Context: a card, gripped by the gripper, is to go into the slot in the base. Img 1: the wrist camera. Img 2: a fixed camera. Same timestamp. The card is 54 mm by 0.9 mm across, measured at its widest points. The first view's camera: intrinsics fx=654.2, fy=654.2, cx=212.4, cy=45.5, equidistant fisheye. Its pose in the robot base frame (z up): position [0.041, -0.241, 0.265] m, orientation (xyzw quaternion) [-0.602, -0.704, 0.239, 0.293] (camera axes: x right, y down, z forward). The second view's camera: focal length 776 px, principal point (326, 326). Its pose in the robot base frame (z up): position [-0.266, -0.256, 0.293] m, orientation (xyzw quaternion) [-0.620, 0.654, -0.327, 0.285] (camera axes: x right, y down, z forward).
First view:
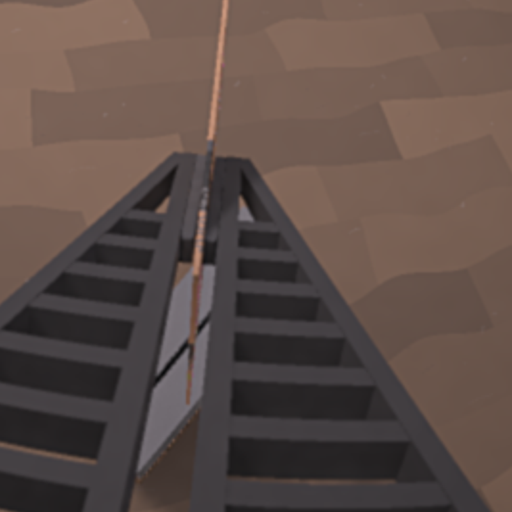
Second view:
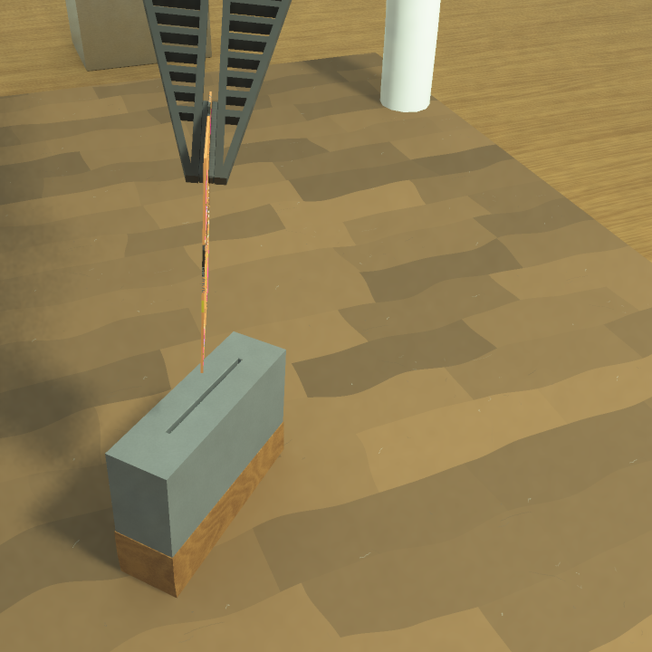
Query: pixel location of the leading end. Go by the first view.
(198, 308)
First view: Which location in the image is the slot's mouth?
(191, 338)
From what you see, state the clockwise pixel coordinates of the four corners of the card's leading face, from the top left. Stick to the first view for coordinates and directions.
(205, 224), (208, 225), (189, 400), (186, 399)
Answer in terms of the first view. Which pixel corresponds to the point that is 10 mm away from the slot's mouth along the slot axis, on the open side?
(193, 329)
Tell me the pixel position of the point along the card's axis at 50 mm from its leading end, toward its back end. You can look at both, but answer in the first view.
(205, 222)
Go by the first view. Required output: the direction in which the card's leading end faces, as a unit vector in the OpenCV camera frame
[-0.05, 0.68, 0.73]
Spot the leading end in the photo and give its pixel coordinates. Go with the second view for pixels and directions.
(204, 328)
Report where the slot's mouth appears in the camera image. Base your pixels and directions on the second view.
(206, 393)
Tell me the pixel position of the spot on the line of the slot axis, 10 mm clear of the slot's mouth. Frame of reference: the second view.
(205, 374)
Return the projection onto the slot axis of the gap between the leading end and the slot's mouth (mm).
32.9 mm
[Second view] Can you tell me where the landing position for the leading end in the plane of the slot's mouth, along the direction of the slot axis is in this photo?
(206, 392)
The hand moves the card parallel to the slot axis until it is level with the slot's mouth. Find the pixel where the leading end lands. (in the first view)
(191, 339)
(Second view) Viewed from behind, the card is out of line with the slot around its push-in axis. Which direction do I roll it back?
Clockwise
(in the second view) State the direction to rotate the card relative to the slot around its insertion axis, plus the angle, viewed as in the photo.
clockwise, 31°
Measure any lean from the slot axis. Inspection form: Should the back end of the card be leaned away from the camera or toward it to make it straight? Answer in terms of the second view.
The back end should be leaned 2° away from the camera.
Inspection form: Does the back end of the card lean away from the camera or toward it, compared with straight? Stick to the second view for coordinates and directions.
The back end leans 2° toward the camera.
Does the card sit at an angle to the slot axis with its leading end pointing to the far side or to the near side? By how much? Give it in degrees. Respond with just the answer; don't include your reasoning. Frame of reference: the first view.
Near side, 2°
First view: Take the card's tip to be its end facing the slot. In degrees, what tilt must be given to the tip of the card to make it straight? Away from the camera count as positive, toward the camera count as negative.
+2°
